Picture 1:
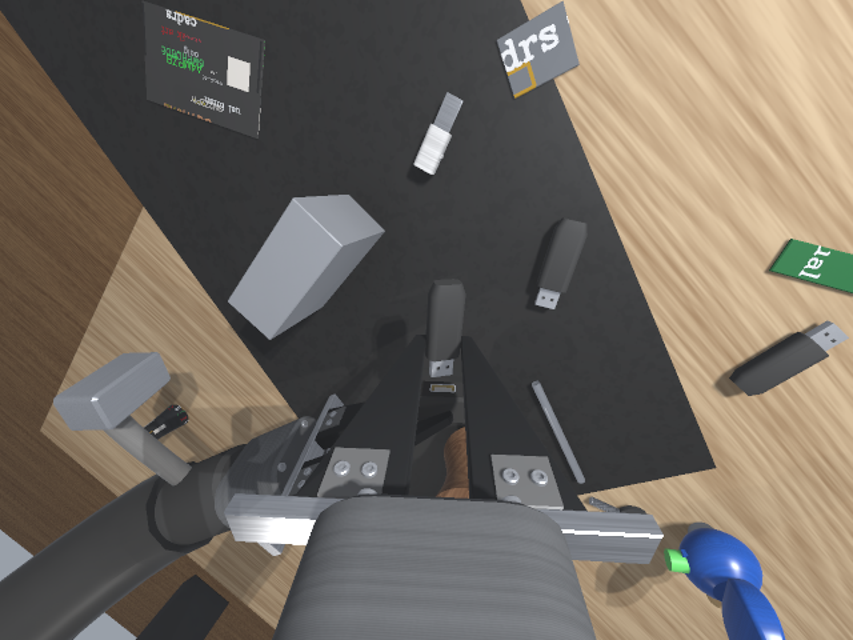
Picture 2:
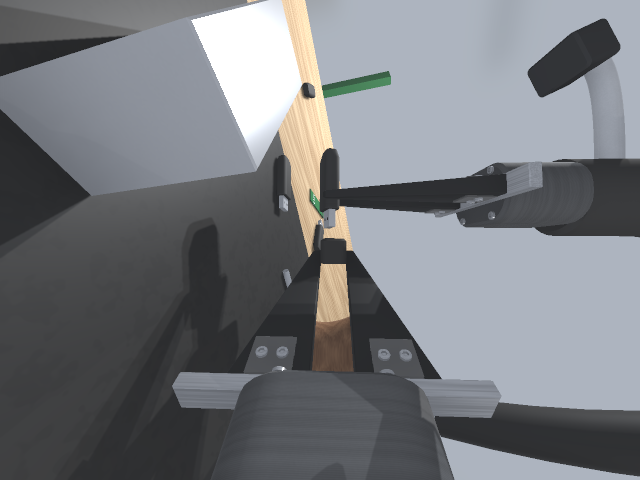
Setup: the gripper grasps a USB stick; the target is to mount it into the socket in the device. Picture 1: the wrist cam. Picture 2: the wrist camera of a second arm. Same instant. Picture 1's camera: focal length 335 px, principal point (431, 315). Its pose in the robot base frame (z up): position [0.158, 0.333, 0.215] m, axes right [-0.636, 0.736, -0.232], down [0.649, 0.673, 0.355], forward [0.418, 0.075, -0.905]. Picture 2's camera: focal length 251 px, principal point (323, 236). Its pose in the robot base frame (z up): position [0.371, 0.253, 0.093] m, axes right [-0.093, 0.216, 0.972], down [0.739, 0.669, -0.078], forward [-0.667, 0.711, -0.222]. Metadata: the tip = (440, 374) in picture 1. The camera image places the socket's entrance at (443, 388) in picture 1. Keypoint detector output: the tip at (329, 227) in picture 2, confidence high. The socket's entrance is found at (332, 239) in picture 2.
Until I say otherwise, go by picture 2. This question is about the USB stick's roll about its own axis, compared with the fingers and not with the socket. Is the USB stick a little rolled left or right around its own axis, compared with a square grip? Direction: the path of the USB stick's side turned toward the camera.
Right

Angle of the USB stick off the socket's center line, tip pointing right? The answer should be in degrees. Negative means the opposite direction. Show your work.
Tip at (329, 227)
50 mm back along its center line: (329, 156)
If it were straight, that would be at (329, 155)
The difference has a component of 0.1 px left
At about 1.43 px/mm, that's 0.1 / 1.43 = 0.1 mm
Its back end leans asin(0.1 / 50) = 0° that way
Final answer: 0

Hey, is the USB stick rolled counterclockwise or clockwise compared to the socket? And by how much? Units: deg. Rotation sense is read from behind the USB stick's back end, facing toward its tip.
20° counterclockwise

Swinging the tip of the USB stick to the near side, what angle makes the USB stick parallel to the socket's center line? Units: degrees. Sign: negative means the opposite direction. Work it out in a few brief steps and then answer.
Tip at (329, 227)
50 mm back along its center line: (329, 156)
If it were straight, that would be at (329, 155)
The difference has a component of 1.1 px to the far side
At about 0.53 px/mm, that's 1.1 / 0.53 = 2.1 mm
Its back end leans asin(2.1 / 50) = 2° that way, so its tip points to the near side
Final answer: -2

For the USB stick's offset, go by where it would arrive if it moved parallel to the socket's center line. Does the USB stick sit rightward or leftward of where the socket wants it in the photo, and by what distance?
Leftward, 2.2 mm
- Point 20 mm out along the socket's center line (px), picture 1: (443, 357)
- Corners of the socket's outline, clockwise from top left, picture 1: (431, 384), (454, 385), (454, 391), (431, 390)
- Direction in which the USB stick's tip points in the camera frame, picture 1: [-0.05, 0.90, 0.44]
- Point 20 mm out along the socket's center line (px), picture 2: (332, 210)
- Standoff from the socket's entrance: 7.8 mm
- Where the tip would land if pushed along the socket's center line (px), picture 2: (329, 239)
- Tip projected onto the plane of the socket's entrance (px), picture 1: (440, 385)
